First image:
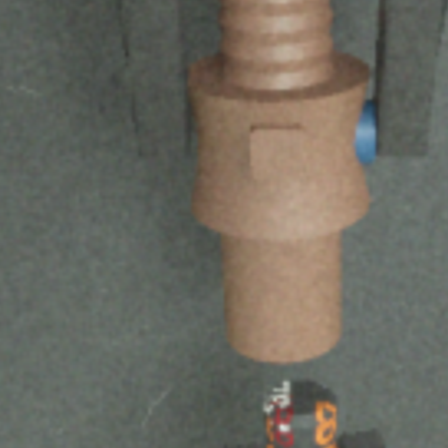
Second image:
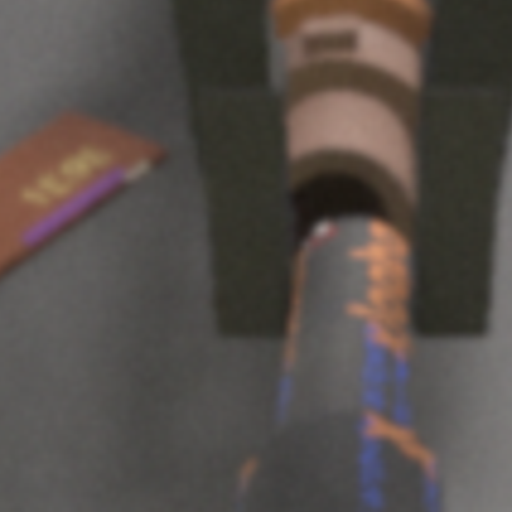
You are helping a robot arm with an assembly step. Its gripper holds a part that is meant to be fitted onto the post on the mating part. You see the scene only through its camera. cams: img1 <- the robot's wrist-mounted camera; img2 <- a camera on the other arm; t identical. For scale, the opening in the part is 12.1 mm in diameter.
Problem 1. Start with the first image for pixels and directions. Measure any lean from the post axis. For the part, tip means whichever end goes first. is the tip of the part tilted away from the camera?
no

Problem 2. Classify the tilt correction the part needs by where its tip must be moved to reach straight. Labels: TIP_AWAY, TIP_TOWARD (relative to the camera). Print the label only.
TIP_AWAY

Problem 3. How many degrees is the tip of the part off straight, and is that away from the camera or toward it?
2°, toward the camera

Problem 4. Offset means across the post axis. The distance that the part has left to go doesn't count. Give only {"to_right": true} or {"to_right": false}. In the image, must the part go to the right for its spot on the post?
{"to_right": true}

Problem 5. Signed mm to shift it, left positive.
-2.6 mm

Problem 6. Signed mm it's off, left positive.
2.6 mm
